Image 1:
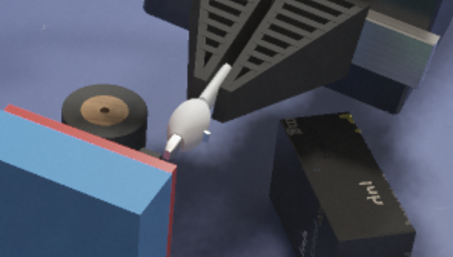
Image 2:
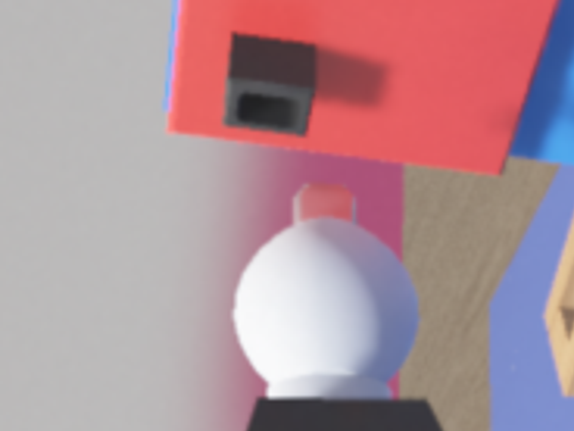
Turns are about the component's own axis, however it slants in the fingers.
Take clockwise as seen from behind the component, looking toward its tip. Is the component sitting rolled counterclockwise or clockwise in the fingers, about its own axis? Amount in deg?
0 degrees
